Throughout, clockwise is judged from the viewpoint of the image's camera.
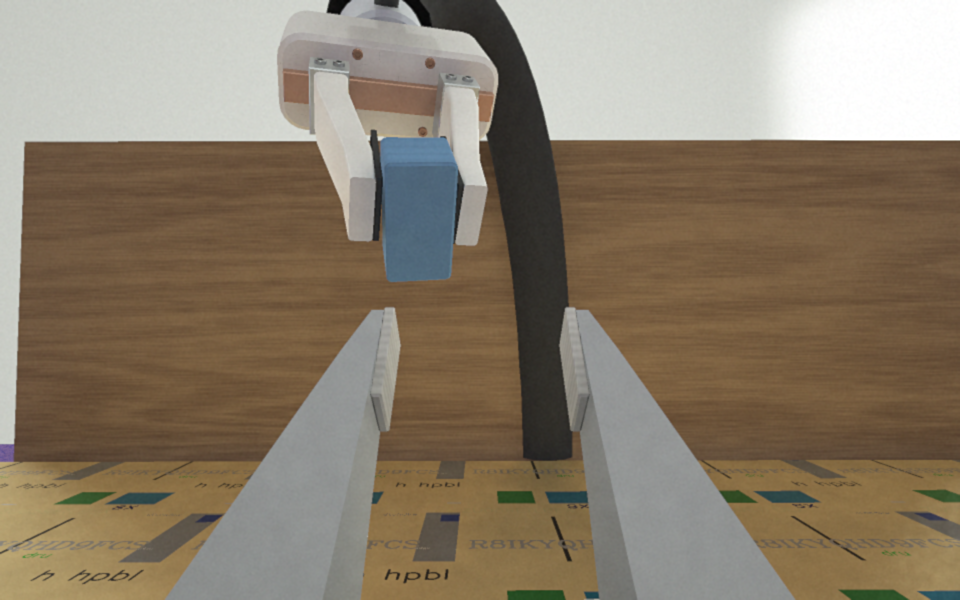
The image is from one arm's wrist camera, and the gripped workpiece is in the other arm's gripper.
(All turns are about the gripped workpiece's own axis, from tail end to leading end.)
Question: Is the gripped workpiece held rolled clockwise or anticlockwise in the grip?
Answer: Anticlockwise
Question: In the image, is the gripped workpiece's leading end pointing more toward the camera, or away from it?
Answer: Toward
